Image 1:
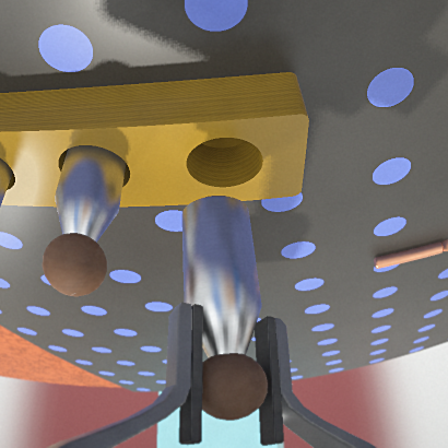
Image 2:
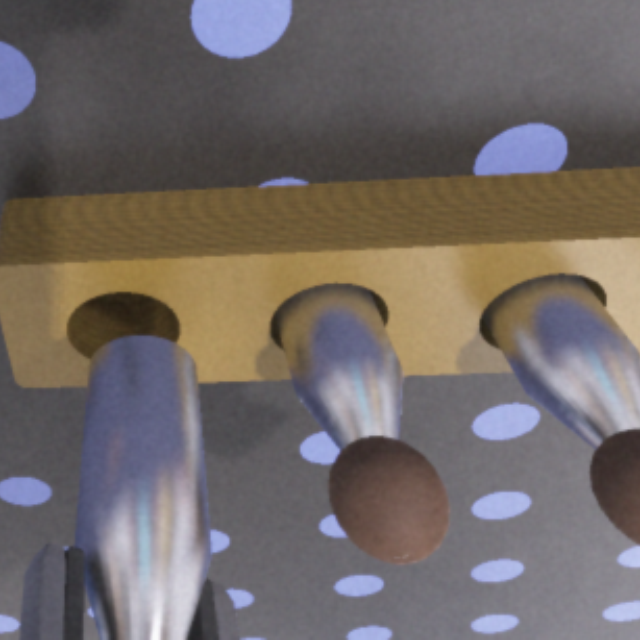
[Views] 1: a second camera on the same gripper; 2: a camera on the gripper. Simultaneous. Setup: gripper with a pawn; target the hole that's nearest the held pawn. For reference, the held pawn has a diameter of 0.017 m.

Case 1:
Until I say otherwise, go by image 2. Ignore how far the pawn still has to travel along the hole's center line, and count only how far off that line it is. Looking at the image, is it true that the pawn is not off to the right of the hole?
No
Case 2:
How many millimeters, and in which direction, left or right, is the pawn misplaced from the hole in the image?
3.0 mm, right
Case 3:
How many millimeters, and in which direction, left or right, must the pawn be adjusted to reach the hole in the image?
3.0 mm, left
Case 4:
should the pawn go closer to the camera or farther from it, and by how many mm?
farther from the camera, 5.6 mm
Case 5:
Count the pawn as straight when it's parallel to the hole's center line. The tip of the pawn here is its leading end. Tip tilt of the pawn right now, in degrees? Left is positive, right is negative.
-2°
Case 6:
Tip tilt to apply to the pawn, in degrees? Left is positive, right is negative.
+2°
